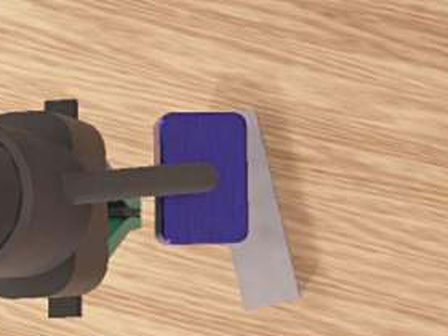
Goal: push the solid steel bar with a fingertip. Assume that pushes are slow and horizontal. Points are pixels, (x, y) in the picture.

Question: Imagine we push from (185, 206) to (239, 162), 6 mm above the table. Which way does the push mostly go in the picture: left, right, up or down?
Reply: right

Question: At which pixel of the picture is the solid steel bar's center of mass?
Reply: (250, 209)

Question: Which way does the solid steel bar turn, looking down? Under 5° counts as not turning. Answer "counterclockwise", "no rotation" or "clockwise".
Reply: clockwise
